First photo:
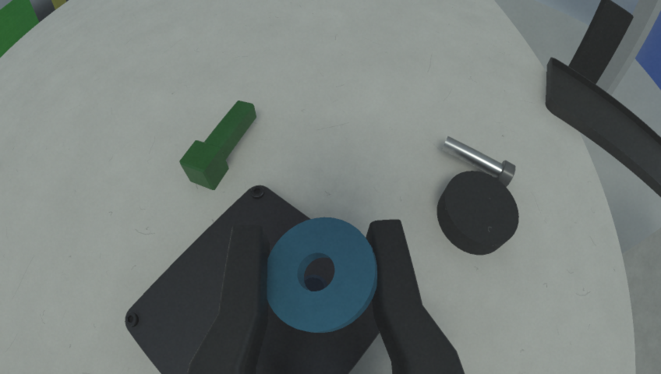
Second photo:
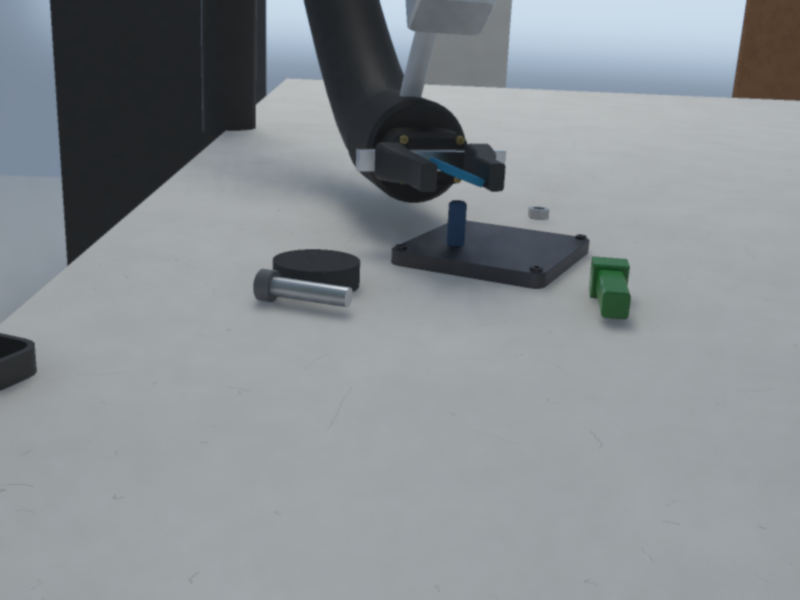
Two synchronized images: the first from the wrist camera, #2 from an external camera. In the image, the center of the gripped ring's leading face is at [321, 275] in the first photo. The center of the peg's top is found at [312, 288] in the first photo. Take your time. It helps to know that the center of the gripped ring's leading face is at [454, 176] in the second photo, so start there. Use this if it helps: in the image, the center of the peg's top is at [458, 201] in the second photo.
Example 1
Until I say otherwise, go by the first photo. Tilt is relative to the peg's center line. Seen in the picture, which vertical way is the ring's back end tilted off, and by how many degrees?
Down, 2°
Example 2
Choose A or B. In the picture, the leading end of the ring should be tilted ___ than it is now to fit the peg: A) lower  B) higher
A
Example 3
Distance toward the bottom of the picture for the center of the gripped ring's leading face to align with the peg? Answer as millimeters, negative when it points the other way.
+0.2
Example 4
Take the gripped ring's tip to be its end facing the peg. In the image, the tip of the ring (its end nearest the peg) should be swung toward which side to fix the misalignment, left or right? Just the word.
left
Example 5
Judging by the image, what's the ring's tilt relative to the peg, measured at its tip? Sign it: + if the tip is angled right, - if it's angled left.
21°
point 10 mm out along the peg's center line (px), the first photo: [311, 279]
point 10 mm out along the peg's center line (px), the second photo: [459, 182]
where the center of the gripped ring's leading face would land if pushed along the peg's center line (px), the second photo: [453, 201]
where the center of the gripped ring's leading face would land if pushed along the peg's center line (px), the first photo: [321, 287]
